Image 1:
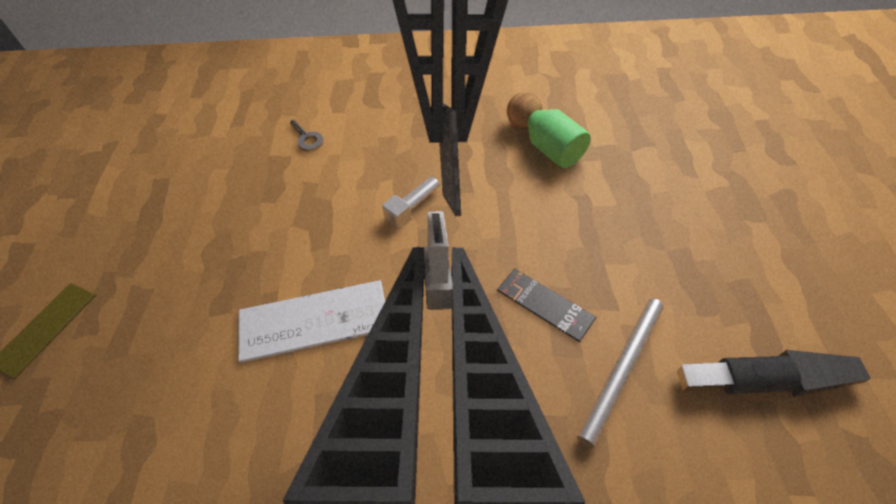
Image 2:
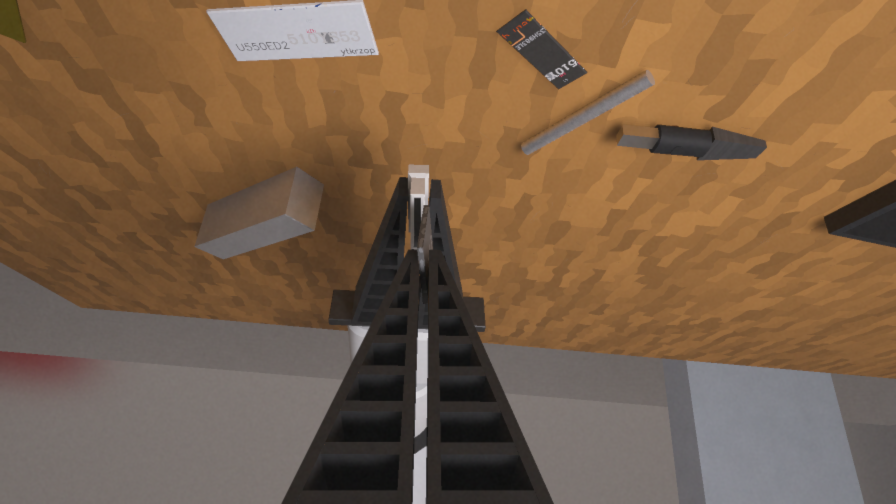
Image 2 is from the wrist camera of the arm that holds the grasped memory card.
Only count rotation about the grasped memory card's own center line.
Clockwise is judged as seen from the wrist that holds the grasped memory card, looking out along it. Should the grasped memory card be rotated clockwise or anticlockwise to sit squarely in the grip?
Clockwise
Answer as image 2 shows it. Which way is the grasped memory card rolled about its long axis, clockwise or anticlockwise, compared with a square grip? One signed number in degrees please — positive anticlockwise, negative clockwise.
+5.8
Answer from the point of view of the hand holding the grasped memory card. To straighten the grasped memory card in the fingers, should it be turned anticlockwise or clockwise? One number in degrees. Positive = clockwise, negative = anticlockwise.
+5.8
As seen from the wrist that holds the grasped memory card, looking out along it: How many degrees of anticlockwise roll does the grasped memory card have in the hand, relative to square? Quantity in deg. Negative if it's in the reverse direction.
+5.8
